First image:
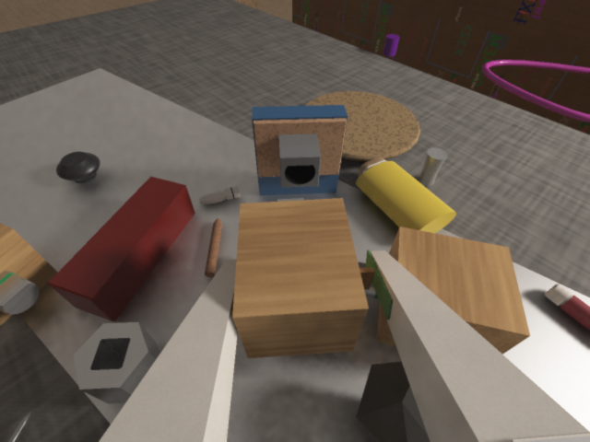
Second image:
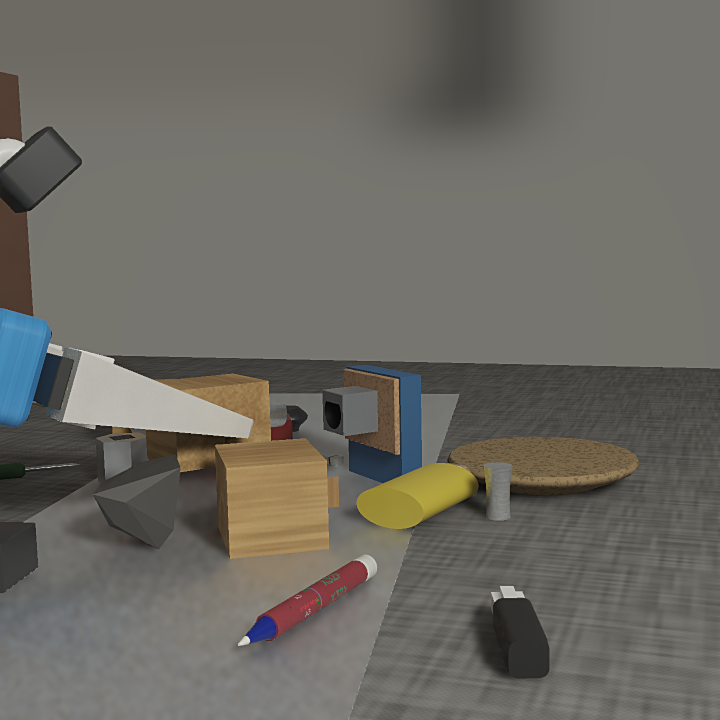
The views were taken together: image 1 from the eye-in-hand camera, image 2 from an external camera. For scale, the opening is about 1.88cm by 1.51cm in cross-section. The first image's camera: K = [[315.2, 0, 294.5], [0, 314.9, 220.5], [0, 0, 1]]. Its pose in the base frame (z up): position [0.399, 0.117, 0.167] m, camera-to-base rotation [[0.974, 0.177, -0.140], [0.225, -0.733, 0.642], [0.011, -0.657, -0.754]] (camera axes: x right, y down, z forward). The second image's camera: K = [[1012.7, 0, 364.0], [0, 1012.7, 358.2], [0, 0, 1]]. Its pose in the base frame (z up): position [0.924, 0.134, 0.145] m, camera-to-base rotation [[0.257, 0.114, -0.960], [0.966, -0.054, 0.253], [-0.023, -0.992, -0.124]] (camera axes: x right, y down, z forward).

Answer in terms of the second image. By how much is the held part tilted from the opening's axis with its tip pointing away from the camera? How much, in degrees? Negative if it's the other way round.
0
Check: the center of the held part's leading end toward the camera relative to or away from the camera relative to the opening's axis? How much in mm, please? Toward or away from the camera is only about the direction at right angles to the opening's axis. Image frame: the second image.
7 mm away
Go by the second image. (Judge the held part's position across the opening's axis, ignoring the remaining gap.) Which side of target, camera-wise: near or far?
Far.
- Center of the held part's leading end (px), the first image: (290, 204)
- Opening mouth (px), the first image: (300, 172)
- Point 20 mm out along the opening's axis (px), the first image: (302, 196)
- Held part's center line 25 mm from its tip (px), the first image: (293, 242)
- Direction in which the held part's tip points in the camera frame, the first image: [-0.07, -0.75, 0.66]
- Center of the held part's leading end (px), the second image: (280, 411)
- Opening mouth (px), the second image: (332, 412)
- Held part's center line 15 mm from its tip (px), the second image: (256, 414)
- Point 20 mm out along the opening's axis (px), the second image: (301, 416)
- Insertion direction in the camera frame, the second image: [0.85, -0.08, 0.52]
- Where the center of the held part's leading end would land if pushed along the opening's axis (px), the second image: (326, 405)
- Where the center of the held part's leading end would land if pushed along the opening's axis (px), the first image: (287, 169)
